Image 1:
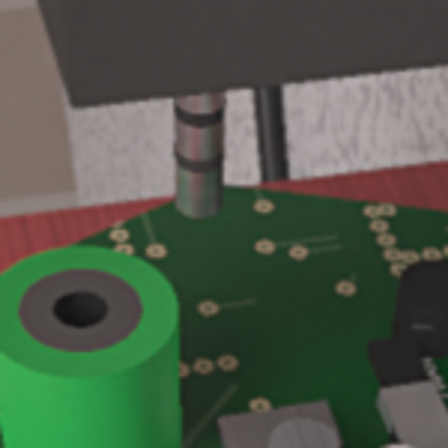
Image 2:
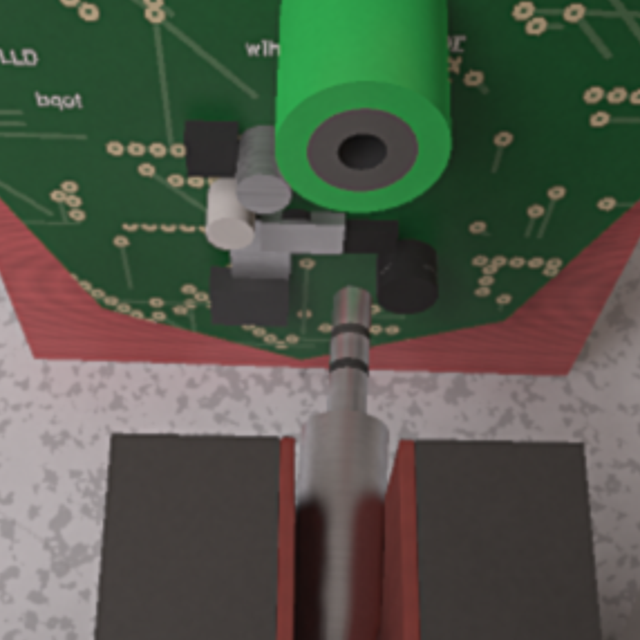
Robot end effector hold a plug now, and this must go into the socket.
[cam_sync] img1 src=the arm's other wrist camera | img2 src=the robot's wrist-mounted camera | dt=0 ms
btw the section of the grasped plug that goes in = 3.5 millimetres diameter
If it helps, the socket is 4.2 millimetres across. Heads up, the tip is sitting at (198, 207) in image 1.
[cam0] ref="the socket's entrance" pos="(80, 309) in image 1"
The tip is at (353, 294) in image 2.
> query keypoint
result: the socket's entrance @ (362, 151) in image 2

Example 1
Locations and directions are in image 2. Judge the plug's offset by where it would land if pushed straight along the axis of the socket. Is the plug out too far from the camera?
Yes
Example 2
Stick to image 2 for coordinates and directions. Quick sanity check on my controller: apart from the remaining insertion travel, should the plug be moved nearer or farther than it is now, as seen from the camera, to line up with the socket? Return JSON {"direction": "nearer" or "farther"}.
{"direction": "nearer"}
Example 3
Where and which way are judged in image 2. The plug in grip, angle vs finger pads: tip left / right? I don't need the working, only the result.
right
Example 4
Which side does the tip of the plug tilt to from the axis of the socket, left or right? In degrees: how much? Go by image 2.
2.4° right
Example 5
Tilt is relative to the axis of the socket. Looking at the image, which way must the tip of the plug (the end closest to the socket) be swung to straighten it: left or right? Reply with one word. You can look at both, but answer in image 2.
left
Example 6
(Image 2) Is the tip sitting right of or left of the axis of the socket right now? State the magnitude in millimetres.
0.7 mm left
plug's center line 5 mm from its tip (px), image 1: (199, 146)
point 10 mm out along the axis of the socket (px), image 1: (69, 193)
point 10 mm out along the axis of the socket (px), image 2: (361, 251)
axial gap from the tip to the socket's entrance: 7.5 mm
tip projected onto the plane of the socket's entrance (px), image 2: (353, 225)
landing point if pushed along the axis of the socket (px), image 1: (199, 292)
